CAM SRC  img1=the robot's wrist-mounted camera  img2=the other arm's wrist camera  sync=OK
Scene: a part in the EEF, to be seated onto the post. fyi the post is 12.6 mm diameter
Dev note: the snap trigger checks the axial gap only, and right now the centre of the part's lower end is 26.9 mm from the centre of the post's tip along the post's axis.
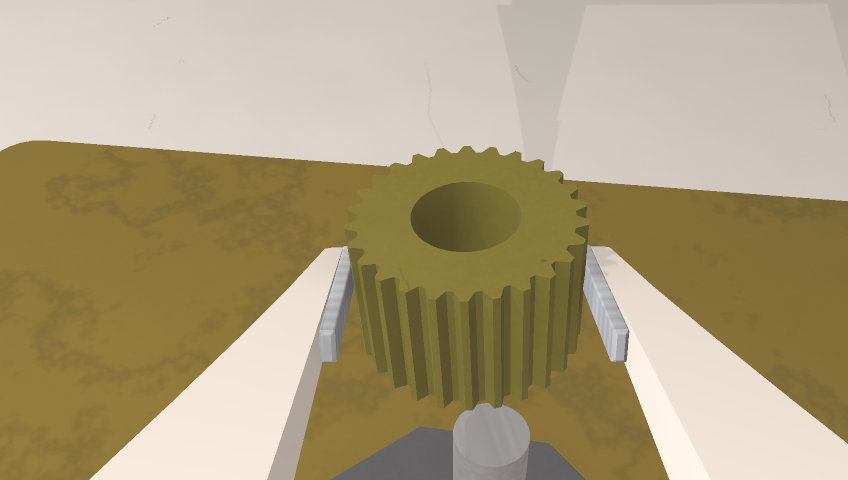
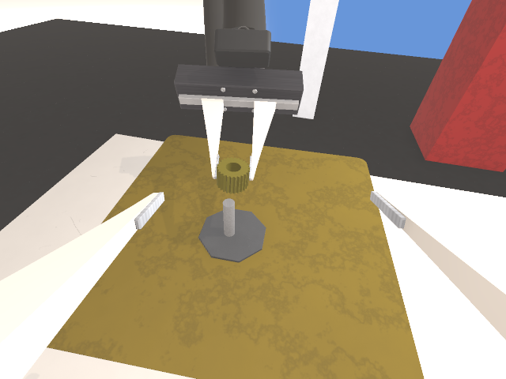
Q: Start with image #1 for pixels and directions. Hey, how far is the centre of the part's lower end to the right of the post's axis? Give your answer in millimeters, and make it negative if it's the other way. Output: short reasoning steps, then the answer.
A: Lower end at x=470, y=322, post at x=491, y=433
Gap along the axis ≈ 26.9 mm
Pushed straight on, it lands at x=467, y=436
Its miss has a component of 24.4 px to the left
Scale that way ≈ 6.14 px/mm
Offset = 24.4 / 6.14 = 4.0 mm
Answer: -4.0

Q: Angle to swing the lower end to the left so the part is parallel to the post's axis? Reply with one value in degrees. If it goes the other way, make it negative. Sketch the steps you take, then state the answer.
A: Lower end at x=470, y=322
10 mm back along its center line: x=467, y=271
If it were straight, that would be at x=471, y=271
The difference has a component of 3.5 px to the left
At about 7.47 px/mm, that's 3.5 / 7.47 = 0.5 mm
Its upper end leans asin(0.5 / 10) = 3° that way, so its lower end points to the right
Answer: 3

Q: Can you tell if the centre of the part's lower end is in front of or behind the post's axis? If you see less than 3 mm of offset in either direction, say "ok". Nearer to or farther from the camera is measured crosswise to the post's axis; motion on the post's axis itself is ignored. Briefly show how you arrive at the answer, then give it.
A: Image #1: lower end at x=470, y=322, post at x=491, y=433
Image #2: lower end at x=232, y=183, post at x=228, y=202
Let g be the gap along the axis, d the offset away from image #1's camera, and s the offset to the right in image #1
s ≈ -4.0 mm
In image #1 it looks 15.1 mm out along the axis: 0.59 g + 0.81 d + 0.02 s = 15.1
In image #2 it looks 19.0 mm out along the axis: 0.7 g - 0.7 d + 0.13 s = 19.0
Solving: g = 27.0 mm, d = -0.9 mm
Answer: ok

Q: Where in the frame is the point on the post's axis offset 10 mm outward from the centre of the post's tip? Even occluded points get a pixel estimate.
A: x=493, y=395

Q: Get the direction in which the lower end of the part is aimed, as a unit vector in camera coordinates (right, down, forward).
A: [0.06, 0.76, 0.65]

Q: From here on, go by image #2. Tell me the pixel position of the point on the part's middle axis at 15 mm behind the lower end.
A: x=233, y=171

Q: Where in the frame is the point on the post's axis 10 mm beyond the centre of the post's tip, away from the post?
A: x=228, y=195

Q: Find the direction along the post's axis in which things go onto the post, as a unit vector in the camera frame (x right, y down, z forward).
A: [-0.05, 0.74, 0.67]

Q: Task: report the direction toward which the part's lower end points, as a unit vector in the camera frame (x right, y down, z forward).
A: [-0.09, 0.74, 0.67]

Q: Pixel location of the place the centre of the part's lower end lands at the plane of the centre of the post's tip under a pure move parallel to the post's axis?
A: x=232, y=202
